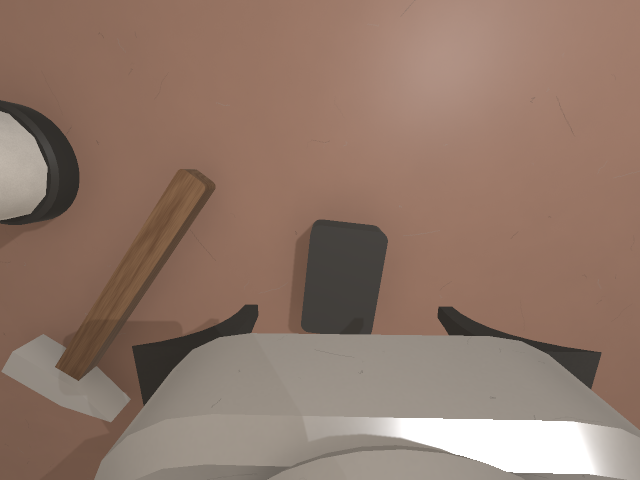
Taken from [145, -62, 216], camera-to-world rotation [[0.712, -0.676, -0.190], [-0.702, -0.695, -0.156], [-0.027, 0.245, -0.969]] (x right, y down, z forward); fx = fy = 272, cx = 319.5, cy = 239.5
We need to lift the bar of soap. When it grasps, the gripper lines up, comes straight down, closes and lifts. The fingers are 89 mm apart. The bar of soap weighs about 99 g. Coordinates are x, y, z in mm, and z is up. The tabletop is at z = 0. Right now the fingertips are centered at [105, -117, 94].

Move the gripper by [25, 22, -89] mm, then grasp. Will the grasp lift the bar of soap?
No
